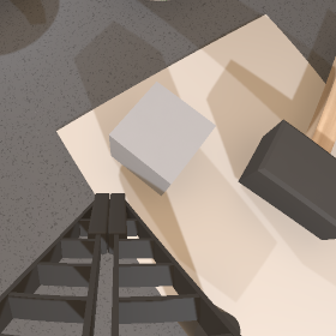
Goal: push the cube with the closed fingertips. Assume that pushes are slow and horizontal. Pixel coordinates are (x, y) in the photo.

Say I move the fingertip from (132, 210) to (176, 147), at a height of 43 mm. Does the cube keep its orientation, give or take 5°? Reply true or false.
false

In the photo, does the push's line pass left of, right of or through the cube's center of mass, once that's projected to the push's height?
Right of it

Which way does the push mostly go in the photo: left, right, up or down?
up
